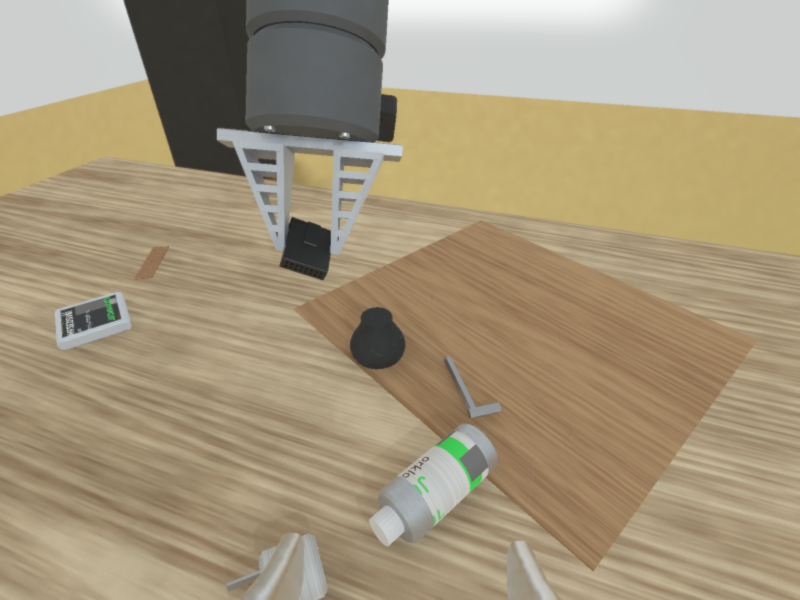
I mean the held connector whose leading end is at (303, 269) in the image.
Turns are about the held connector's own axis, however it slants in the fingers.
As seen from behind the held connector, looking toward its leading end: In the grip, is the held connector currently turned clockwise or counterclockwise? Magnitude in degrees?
Counterclockwise, 20.4 degrees

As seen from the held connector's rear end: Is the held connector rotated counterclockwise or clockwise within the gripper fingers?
Counterclockwise

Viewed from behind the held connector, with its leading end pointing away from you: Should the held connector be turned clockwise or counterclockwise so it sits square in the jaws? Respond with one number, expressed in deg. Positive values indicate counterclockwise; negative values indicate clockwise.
-20.4

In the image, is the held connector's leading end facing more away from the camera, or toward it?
Toward

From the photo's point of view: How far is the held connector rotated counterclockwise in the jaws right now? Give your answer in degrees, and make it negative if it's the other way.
-20.4
